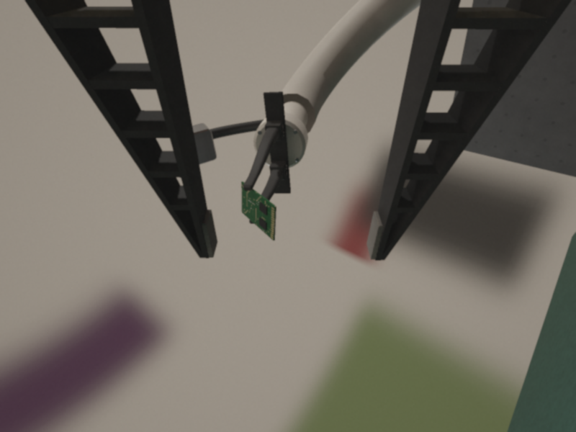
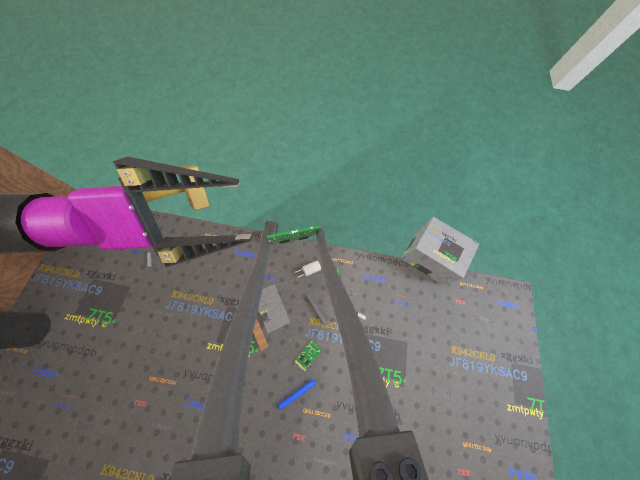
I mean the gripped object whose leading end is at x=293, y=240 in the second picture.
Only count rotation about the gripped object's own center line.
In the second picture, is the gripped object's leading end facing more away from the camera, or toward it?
Away
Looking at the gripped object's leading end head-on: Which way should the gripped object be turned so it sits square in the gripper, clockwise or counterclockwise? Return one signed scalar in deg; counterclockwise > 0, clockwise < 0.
9.1
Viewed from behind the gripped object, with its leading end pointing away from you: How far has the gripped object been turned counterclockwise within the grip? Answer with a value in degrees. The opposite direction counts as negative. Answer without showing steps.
9.1
